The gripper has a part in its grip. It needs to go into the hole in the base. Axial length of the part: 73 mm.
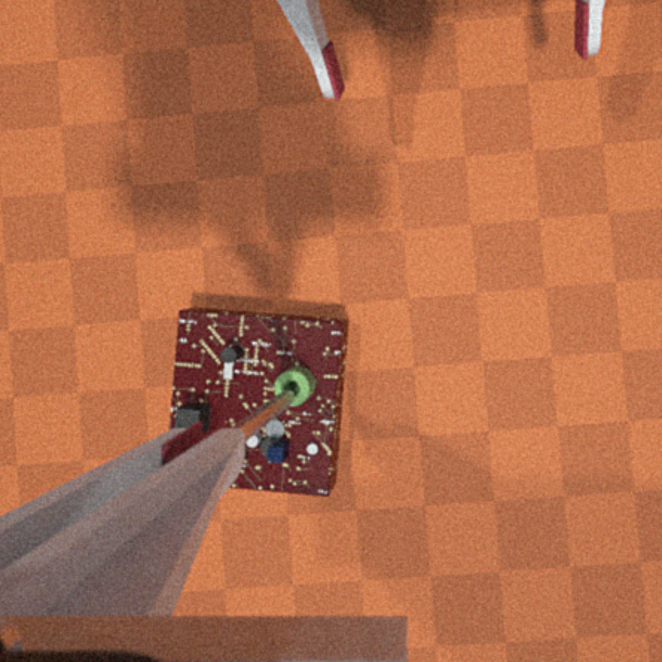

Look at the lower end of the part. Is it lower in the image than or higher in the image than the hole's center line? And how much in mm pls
Lower, 2.1 mm
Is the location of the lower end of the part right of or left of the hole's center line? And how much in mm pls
Left, 0.1 mm
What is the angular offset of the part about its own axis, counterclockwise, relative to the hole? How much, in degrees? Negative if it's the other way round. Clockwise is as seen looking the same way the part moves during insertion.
6
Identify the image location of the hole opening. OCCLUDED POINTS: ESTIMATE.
[291, 388]
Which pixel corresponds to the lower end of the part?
[288, 397]
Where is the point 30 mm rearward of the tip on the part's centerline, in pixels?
[250, 425]
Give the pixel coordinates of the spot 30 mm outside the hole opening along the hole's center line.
[255, 414]
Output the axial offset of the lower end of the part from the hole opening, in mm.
2.9 mm
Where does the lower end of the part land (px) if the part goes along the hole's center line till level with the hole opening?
[290, 394]
